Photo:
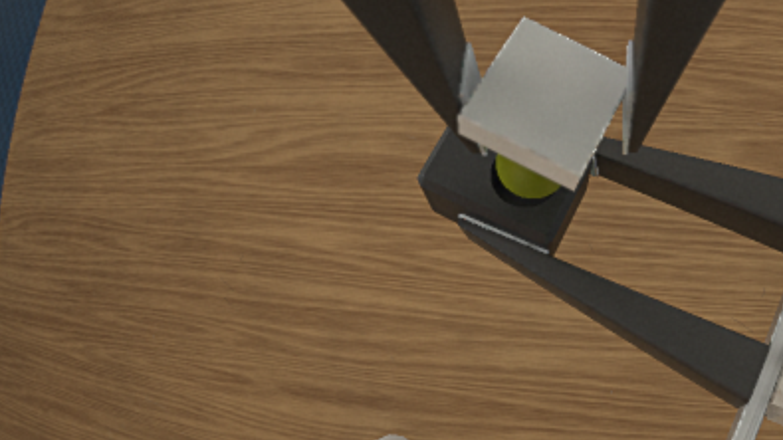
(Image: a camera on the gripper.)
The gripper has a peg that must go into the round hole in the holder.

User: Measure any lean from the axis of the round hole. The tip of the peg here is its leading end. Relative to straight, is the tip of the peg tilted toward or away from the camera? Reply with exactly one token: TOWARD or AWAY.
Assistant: AWAY

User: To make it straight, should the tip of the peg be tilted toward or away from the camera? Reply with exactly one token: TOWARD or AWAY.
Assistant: TOWARD

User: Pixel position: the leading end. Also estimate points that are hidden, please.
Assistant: [532, 165]

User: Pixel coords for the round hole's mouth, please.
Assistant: [525, 173]

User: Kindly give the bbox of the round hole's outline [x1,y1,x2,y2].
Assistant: [490, 141, 560, 207]

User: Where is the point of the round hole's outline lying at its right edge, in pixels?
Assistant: [560, 172]

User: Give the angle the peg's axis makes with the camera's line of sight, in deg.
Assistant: 21°

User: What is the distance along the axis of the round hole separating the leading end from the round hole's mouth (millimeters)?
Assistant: 8 mm

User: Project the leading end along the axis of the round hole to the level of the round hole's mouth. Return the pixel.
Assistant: [532, 175]
